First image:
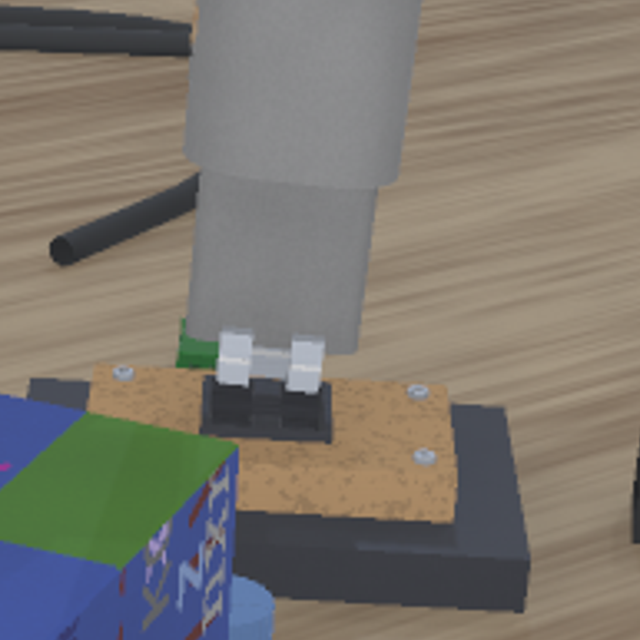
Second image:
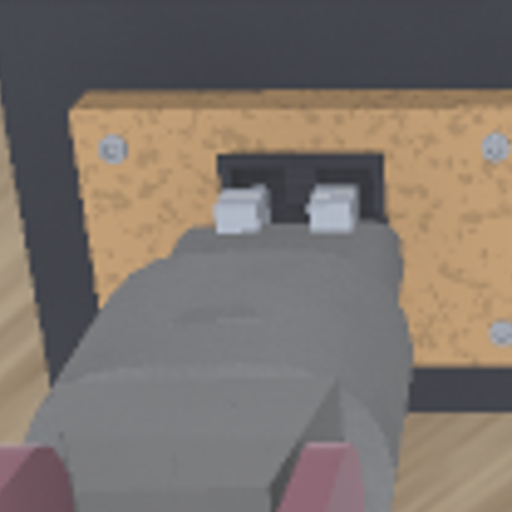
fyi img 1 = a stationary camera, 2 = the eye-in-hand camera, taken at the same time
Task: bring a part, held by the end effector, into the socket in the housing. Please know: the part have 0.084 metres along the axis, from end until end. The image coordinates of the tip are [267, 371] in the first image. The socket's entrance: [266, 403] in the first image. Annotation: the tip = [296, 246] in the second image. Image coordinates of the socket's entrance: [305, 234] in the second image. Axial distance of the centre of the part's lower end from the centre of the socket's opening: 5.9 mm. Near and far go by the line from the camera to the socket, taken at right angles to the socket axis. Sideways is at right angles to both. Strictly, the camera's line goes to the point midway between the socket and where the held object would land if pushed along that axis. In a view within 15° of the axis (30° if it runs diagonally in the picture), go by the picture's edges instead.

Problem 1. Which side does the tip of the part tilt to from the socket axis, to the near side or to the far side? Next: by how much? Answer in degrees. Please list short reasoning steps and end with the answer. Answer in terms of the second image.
If it were straight, the part would be seen about 24° from end-on
It's seen about 21° from end-on
Its rear end leans 24 - 21 = 3° to the near side, so its tip points to the far side
Answer: 3 degrees to the far side
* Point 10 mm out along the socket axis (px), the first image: [270, 350]
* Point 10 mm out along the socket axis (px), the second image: [293, 262]
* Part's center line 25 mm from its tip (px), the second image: [271, 314]
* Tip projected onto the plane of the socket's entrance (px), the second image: [303, 230]
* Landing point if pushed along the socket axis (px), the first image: [265, 402]
